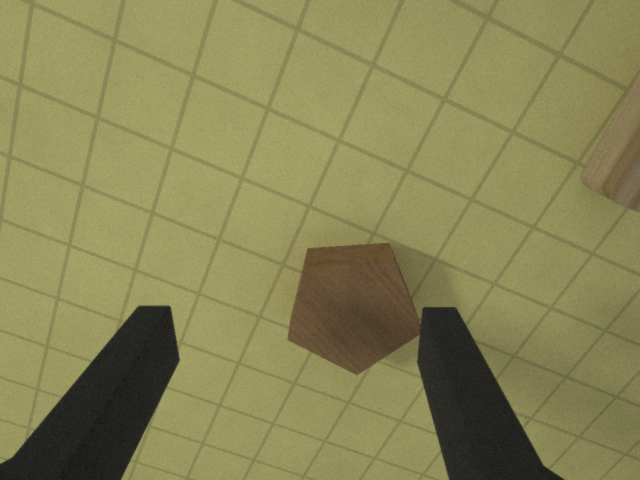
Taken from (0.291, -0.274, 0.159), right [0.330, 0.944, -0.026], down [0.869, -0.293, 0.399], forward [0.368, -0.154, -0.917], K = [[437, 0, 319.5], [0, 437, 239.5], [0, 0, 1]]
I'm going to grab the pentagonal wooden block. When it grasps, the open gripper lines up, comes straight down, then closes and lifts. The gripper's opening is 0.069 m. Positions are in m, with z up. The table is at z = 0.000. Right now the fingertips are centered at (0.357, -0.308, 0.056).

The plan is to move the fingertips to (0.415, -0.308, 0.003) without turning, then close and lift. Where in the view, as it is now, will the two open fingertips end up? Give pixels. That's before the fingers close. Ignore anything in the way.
(271, 365) and (427, 367)

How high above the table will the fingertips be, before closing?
0.003 m

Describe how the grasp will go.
A finger catches its edge, and pushes it aside.

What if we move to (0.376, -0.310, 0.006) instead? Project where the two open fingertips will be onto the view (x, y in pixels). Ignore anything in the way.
(232, 298) and (402, 299)

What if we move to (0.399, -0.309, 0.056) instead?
(231, 438) and (448, 441)

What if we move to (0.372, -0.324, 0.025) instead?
(182, 326) and (369, 327)

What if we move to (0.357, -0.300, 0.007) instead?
(236, 252) and (416, 252)

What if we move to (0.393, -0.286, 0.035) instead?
(296, 362) and (493, 364)

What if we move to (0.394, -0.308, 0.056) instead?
(228, 423) and (447, 426)

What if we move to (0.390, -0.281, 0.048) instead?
(303, 379) and (521, 382)
